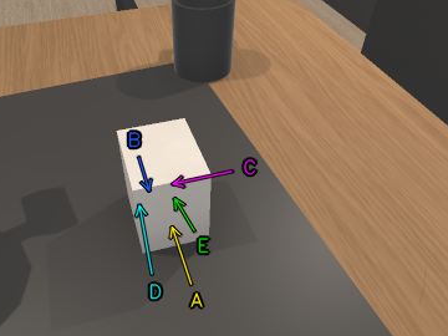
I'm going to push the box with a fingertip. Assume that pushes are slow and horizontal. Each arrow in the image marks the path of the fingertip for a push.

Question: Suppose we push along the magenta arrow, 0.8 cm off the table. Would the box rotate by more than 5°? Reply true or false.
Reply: true
